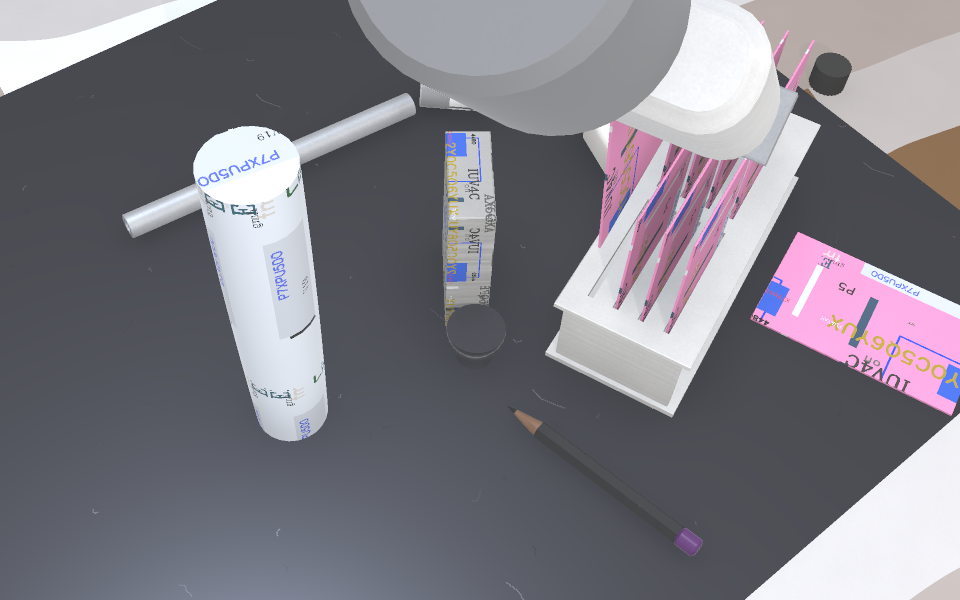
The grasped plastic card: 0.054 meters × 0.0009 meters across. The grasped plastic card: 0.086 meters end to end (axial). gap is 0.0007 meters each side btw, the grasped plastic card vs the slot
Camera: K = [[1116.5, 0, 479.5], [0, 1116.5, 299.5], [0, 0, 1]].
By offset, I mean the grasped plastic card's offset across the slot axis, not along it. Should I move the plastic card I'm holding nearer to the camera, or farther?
I should move it farther.

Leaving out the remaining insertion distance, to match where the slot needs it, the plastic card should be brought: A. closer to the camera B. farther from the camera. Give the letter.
B

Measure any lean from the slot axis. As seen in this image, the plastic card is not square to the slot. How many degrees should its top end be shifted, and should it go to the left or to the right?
3 degrees, to the right

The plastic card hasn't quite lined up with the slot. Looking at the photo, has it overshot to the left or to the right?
It has overshot to the left.

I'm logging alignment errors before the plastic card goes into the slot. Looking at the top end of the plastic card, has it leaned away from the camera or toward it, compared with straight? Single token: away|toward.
toward
